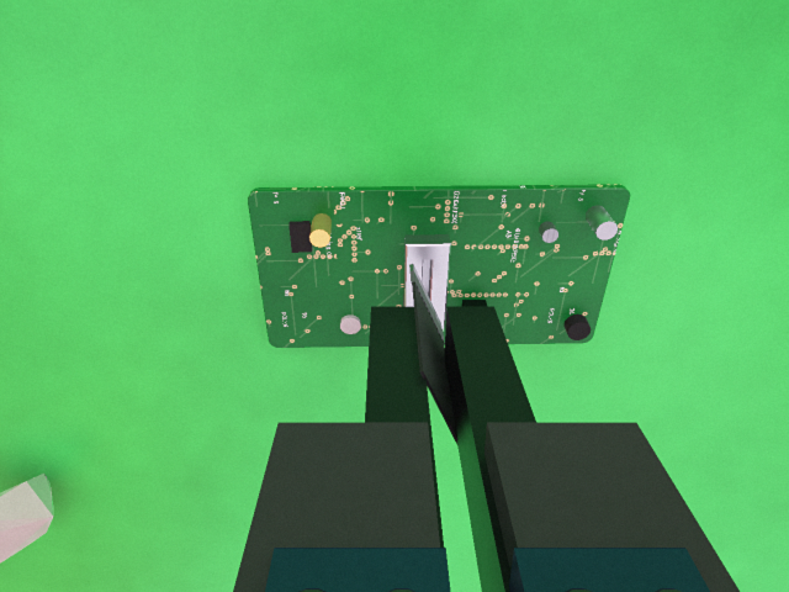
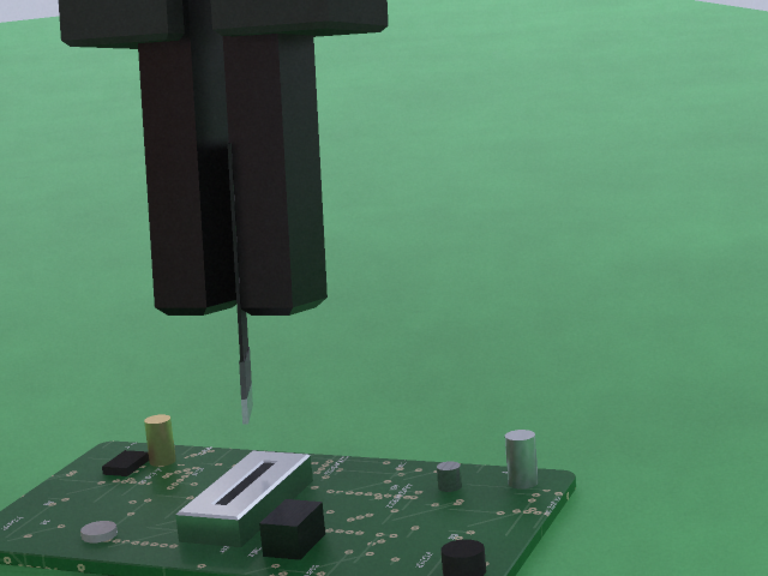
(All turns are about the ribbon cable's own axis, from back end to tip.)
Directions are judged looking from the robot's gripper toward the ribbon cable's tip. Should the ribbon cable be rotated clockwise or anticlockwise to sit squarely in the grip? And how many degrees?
clockwise, 24°

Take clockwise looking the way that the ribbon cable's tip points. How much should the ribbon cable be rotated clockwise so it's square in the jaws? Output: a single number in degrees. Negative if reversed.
+24

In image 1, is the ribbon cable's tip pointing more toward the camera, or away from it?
away

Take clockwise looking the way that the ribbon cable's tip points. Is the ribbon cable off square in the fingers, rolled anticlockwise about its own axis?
yes

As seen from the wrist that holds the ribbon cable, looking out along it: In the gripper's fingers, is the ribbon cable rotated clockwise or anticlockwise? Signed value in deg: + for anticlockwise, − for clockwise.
+24
